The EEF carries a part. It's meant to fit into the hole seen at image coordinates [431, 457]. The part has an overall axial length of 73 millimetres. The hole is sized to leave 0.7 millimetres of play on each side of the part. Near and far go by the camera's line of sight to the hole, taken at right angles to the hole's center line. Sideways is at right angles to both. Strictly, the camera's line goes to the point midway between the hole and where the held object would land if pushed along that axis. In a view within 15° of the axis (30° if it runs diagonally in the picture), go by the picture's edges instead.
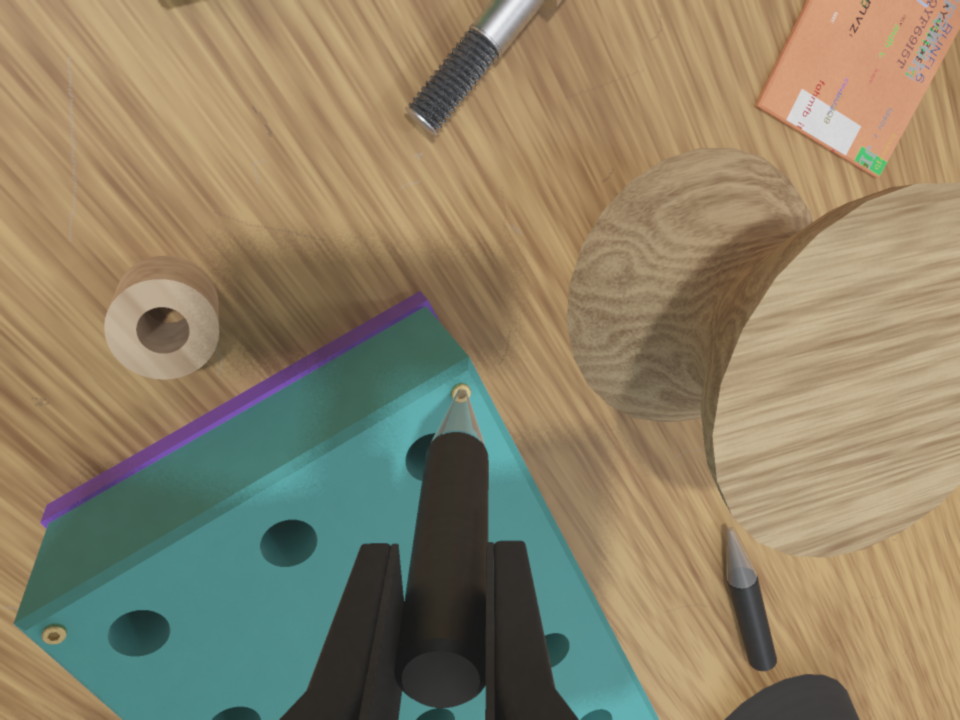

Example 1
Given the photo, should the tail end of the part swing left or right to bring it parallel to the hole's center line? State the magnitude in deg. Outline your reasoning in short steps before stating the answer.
Tip at (462, 392)
50 mm back along its center line: (450, 549)
If it were straight, that would be at (562, 528)
The difference has a component of 106.3 px left
At about 6.87 px/mm, that's 106.3 / 6.87 = 15.5 mm
Its tail end leans asin(15.5 / 50) = 18° that way, so its tip points right
=> right, 18°

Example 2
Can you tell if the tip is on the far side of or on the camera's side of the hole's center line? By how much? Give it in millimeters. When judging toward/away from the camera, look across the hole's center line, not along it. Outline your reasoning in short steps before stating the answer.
Tip at (462, 392), hole at (431, 457)
Gap along the axis ≈ 6.5 mm
Pushed straight in, it lands at (453, 380)
Its miss has a component of 53.4 px towards the camera
Scale that way ≈ 3.95 px/mm
Offset = 53.4 / 3.95 = 13.5 mm
=> camera's side, 13.5 mm
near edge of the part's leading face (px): (459, 388)
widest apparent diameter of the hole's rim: 55 px
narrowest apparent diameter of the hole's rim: 46 px
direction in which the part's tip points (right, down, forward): [0.01, -0.41, 0.91]
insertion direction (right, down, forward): [-0.32, -0.36, 0.88]
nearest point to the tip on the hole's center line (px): (439, 472)
